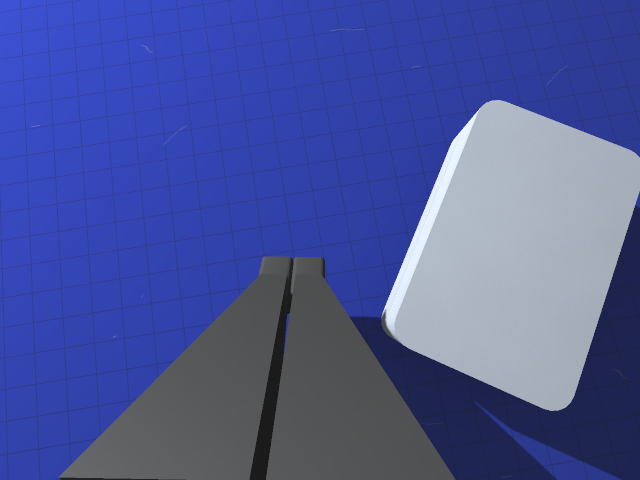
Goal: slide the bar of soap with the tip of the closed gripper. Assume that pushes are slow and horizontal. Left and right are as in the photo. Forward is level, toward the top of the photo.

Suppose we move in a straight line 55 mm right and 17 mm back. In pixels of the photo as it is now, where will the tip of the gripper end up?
(464, 318)

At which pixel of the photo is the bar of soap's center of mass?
(503, 250)

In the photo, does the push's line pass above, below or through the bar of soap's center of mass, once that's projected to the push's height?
Below it

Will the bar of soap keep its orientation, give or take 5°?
No
